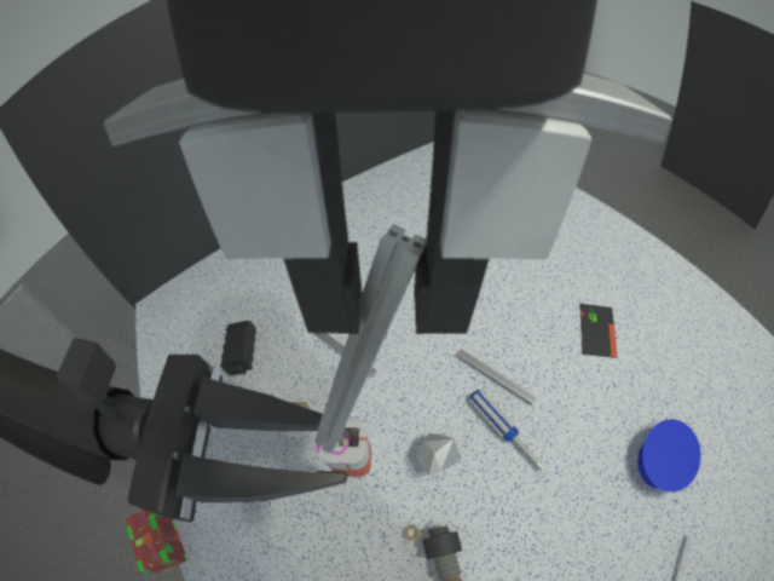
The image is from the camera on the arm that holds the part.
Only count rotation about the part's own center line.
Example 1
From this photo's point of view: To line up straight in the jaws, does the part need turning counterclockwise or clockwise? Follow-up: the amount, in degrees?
counterclockwise, 19°
